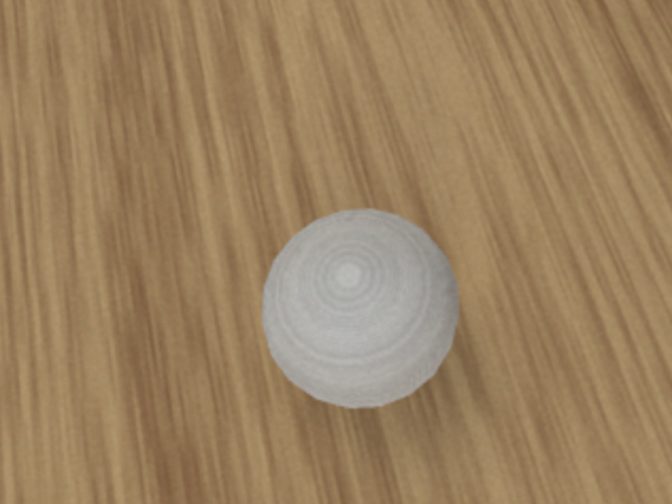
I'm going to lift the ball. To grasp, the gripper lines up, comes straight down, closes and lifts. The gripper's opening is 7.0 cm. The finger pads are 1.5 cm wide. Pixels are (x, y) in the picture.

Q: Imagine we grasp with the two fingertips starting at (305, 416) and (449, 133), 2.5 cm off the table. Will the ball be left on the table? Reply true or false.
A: false
